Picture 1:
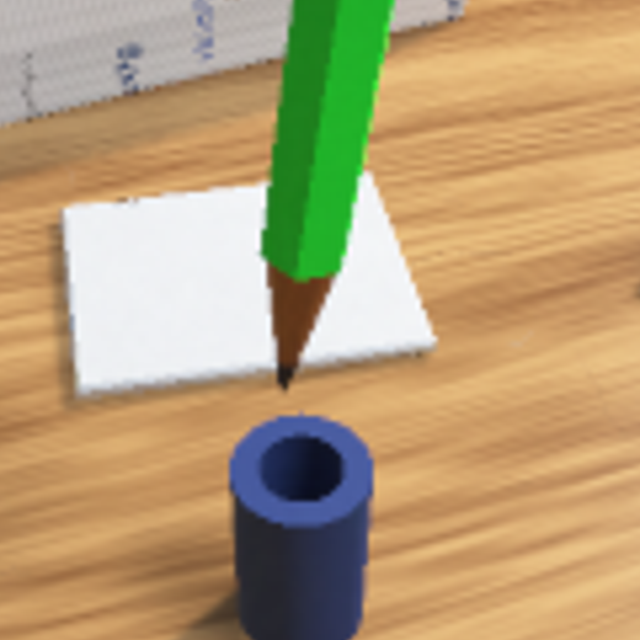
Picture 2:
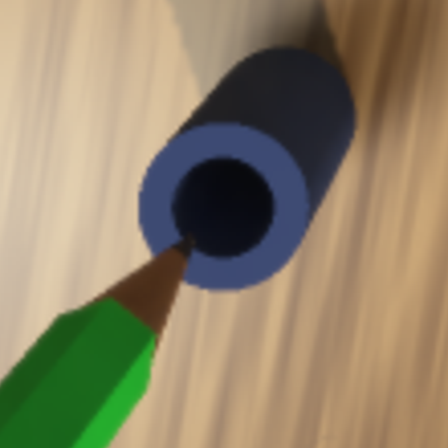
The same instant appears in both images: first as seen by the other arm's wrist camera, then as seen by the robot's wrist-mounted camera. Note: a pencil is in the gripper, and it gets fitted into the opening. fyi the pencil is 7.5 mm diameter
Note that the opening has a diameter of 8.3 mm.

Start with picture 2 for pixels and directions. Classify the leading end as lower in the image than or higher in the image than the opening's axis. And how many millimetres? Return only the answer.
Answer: Higher, 1.8 mm

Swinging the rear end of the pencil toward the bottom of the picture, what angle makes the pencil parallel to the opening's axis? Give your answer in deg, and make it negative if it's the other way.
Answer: -4

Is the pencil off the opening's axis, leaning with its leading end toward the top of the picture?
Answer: Yes
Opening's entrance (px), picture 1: (301, 468)
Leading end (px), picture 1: (283, 388)
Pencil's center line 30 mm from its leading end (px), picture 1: (325, 117)
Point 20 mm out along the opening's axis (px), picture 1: (303, 317)
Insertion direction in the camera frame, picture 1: [-0.06, 0.76, 0.65]
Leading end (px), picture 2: (191, 238)
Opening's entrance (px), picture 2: (223, 207)
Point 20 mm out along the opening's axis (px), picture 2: (155, 307)
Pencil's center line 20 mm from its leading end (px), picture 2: (84, 375)
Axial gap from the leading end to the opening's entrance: 11.7 mm
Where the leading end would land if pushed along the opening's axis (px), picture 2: (227, 186)
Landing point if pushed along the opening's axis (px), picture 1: (283, 472)
